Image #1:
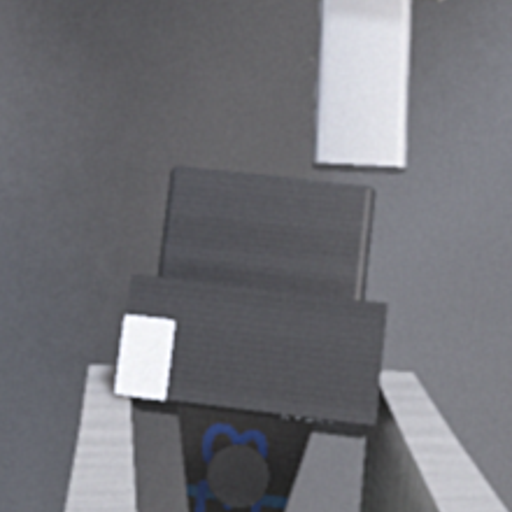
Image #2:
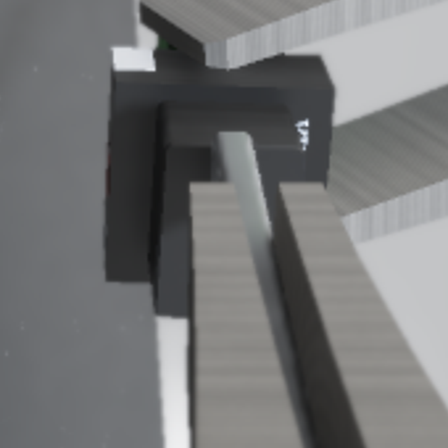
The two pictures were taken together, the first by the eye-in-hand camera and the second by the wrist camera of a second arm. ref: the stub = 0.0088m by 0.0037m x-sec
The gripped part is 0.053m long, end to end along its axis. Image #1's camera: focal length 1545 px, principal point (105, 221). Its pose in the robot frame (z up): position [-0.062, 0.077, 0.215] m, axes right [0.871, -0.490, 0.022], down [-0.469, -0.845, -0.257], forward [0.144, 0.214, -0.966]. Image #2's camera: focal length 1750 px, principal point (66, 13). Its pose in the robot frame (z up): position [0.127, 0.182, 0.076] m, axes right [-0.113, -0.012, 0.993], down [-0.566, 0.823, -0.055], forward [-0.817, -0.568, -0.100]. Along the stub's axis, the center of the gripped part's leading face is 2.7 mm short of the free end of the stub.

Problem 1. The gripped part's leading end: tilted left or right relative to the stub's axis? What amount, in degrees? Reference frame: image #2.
1 deg right
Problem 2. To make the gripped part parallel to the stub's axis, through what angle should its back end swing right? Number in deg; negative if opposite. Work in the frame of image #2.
1
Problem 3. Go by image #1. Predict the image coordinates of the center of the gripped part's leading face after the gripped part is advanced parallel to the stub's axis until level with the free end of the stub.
(274, 163)
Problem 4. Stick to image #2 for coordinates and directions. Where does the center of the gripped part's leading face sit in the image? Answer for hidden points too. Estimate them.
(229, 234)
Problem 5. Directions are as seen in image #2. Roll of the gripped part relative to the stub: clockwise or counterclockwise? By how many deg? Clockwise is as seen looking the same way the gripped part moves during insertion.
2 deg counterclockwise
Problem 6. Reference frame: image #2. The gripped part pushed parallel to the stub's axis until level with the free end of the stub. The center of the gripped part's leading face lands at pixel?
(231, 248)
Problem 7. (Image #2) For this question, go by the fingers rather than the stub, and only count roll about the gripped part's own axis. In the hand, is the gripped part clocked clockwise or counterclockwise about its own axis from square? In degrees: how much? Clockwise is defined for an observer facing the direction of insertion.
7 deg counterclockwise
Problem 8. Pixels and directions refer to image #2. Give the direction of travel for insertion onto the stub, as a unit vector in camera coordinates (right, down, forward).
[0.00, 0.37, -0.93]
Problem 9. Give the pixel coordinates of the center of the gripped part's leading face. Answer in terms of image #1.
(273, 190)
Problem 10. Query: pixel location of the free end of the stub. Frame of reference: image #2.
(230, 173)
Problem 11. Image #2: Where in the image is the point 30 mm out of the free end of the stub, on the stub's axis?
(206, 47)
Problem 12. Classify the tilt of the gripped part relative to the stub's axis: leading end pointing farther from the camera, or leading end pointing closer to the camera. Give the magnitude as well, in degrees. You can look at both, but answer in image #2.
4 deg closer
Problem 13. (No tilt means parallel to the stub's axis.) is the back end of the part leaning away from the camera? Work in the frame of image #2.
yes
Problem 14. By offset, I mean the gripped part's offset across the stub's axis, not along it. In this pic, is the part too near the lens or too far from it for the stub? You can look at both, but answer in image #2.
Too far
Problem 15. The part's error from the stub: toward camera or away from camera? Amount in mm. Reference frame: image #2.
Away from camera, 8.0 mm.
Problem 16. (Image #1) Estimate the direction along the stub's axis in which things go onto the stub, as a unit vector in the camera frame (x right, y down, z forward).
[0.07, -0.98, 0.19]
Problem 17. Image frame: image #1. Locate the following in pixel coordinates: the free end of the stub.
(358, 168)
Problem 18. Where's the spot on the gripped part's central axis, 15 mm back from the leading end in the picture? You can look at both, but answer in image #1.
(255, 346)
